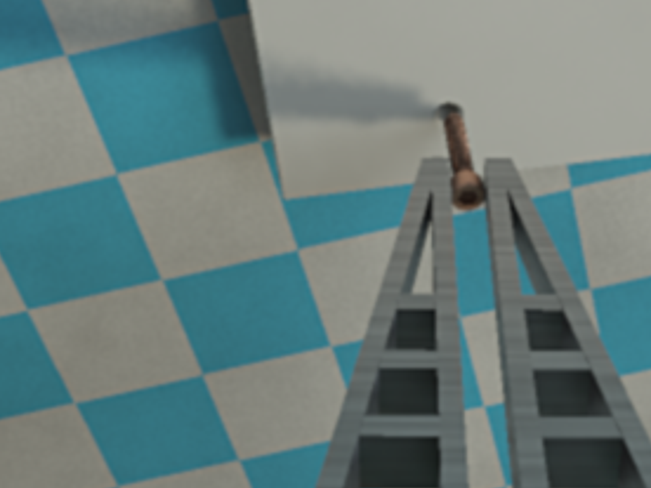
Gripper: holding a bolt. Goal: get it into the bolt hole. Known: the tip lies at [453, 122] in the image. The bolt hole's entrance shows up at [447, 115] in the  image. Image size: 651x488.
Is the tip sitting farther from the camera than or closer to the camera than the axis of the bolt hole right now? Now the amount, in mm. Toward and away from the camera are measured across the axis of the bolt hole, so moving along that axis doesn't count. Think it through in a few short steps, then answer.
Tip at [453, 122], bolt hole at [447, 115]
Gap along the axis ≈ 2.5 mm
Pushed straight in, it lands at [451, 111]
Its miss has a component of 2.4 px closer to the camera
Scale that way ≈ 5.6 px/mm
Offset = 2.4 / 5.6 = 0.4 mm
Answer: 0.4 mm closer
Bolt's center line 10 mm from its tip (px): [461, 165]
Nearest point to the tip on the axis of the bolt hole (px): [449, 125]
